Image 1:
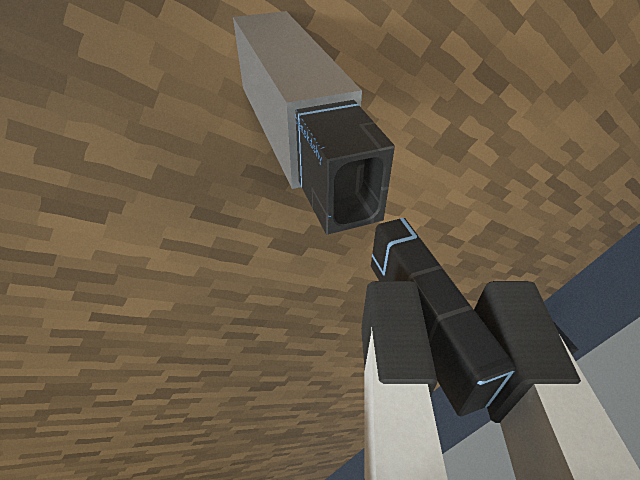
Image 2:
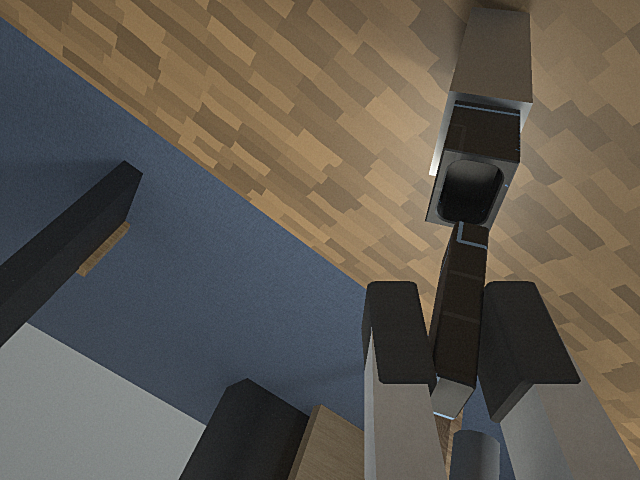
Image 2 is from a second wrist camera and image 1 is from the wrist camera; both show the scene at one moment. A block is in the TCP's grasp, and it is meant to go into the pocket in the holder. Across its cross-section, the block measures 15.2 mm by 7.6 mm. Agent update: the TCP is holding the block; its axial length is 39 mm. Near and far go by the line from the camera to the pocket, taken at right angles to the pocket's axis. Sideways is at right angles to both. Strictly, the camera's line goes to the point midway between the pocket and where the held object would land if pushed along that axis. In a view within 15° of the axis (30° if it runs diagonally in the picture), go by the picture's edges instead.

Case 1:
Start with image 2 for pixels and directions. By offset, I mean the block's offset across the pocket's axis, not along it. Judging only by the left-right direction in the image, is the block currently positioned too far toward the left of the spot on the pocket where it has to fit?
No
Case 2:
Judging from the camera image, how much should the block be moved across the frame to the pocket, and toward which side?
1.0 mm toward the left
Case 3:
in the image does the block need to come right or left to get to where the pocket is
left
